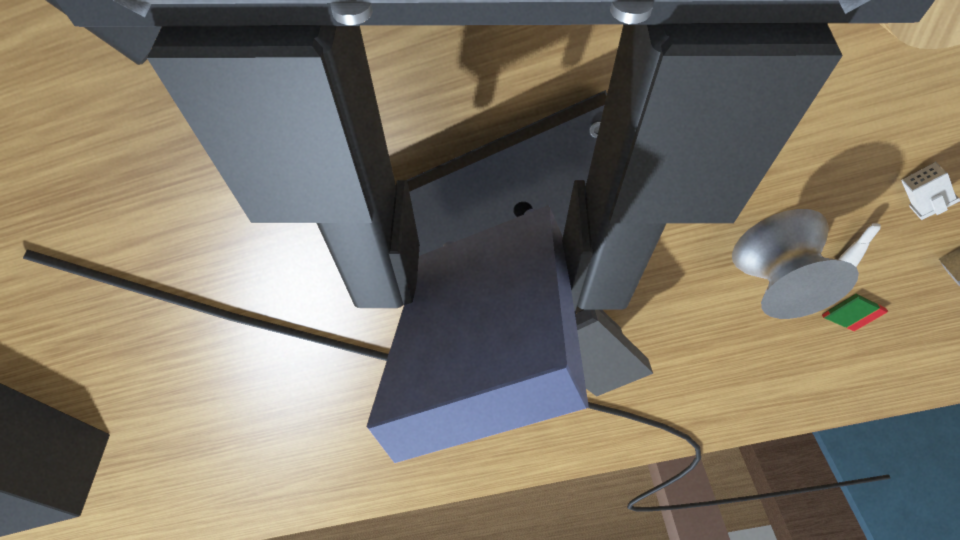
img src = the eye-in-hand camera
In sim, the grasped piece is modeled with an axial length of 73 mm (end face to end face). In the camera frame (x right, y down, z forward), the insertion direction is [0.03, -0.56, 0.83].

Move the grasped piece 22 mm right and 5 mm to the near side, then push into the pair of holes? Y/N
No. Swing the grasped piece's tail end 3.1° to the far side, pivoting on its tip. Then make that move, and push it straight in.
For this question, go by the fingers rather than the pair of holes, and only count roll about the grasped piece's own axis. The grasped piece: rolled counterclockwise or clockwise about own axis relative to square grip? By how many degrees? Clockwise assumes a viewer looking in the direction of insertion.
24.8° counterclockwise
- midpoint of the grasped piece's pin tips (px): [491, 232]
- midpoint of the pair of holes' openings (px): [562, 194]
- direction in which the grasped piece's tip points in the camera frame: [0.06, -0.51, 0.86]
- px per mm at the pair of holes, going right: 3.4
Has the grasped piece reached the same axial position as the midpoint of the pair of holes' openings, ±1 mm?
no
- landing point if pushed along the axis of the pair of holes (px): [491, 213]
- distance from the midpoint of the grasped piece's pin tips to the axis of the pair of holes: 22 mm
